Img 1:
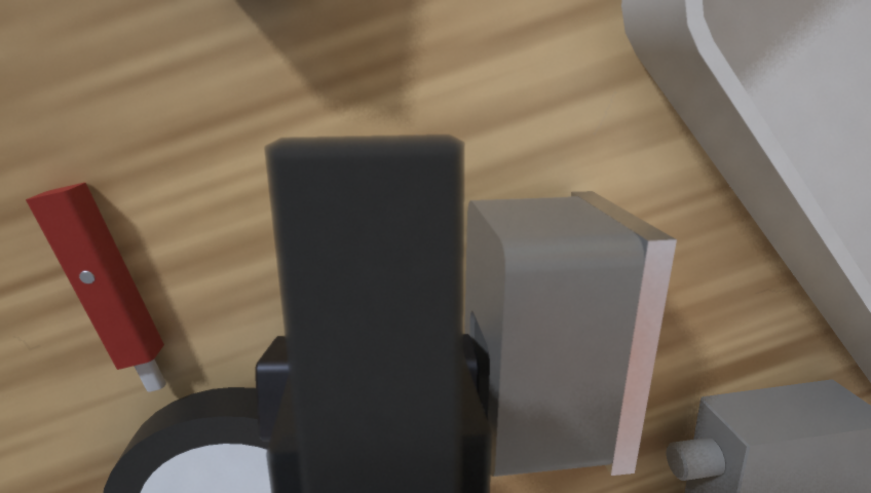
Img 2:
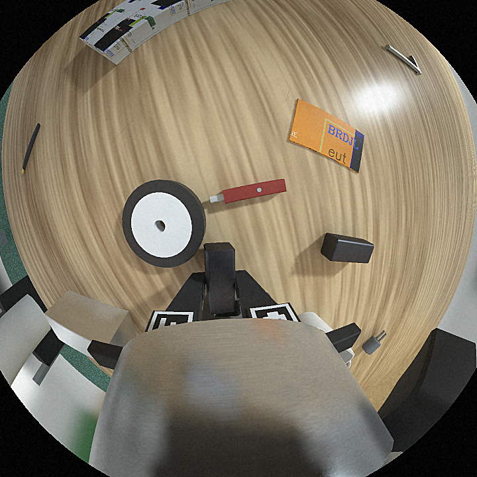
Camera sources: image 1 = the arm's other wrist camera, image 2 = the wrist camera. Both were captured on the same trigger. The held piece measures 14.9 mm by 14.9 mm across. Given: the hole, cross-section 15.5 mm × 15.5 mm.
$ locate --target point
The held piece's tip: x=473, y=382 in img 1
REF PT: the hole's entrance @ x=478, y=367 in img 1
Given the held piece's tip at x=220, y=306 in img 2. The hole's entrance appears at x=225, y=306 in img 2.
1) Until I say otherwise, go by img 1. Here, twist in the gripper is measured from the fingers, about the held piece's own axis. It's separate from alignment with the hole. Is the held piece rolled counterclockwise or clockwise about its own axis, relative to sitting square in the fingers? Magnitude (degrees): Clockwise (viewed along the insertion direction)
Counterclockwise, 7°
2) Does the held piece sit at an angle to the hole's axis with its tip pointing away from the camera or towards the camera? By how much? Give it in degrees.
Towards, 3°
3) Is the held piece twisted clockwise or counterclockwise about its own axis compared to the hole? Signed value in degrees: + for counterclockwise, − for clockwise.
11
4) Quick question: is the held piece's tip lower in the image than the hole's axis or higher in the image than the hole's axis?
Lower
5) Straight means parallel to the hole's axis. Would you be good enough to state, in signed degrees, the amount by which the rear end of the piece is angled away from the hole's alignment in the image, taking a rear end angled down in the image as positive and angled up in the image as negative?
-3°
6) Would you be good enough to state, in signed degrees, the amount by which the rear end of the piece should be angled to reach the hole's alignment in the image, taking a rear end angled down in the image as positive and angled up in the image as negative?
+3°
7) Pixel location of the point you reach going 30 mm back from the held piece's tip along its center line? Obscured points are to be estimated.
x=312, y=384
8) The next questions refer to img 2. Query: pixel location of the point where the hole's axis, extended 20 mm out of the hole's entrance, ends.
x=224, y=279
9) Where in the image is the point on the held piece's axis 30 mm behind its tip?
x=218, y=260
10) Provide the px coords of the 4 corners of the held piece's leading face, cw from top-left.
x=207, y=301, x=229, y=298, x=234, y=311, x=210, y=314
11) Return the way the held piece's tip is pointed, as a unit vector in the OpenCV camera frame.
[-0.01, 0.98, 0.22]
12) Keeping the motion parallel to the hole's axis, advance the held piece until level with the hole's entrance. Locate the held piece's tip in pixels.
x=220, y=307
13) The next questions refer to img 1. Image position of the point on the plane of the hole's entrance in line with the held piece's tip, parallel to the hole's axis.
x=477, y=381
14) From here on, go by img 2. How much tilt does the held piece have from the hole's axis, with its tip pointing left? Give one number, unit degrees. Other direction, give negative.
1
